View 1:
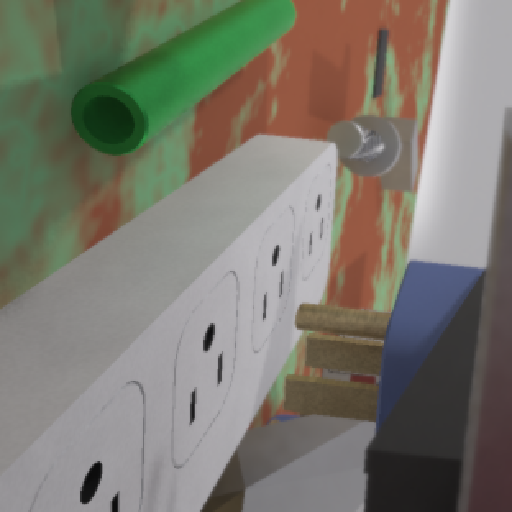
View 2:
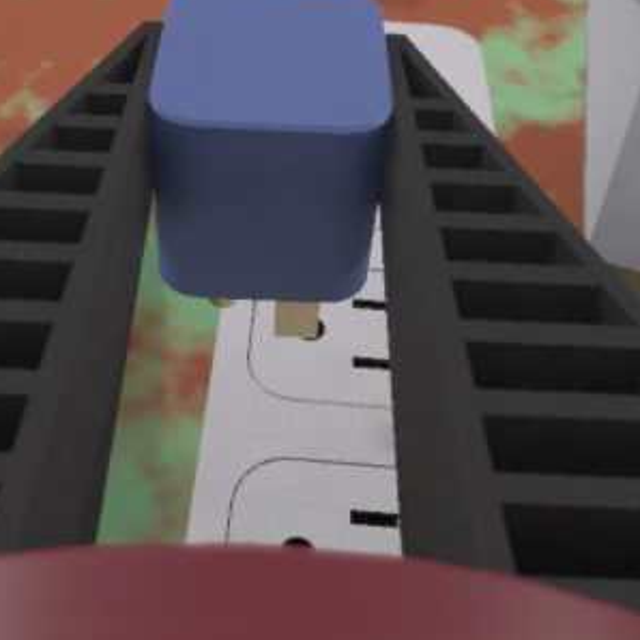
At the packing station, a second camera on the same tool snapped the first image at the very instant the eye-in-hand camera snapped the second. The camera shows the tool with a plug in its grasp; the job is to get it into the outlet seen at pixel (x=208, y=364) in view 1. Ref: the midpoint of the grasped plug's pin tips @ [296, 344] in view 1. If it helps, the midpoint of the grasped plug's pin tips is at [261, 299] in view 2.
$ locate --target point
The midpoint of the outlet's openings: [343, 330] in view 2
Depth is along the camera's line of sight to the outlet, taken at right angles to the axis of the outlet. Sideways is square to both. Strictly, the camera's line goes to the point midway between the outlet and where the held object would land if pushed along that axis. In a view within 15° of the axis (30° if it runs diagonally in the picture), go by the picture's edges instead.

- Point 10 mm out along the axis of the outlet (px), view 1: [257, 370]
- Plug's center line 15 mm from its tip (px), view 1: [378, 355]
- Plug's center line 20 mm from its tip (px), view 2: [266, 205]
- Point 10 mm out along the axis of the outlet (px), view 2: [348, 293]
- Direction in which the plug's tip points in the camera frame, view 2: [-0.05, 0.79, 0.61]
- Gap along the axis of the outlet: 21 mm
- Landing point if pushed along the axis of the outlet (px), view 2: [257, 381]
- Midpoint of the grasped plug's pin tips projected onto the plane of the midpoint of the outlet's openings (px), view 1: [183, 330]

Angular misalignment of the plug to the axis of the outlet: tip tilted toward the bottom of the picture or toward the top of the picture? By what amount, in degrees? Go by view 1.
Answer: 0.0 degrees

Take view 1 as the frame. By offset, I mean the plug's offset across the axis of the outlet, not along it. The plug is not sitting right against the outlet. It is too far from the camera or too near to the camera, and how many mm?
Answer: Too near to the camera, by 17 mm.

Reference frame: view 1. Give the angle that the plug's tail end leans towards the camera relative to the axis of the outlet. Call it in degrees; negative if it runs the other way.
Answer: 0.0

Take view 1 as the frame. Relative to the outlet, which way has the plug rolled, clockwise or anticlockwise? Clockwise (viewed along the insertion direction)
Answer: Anticlockwise
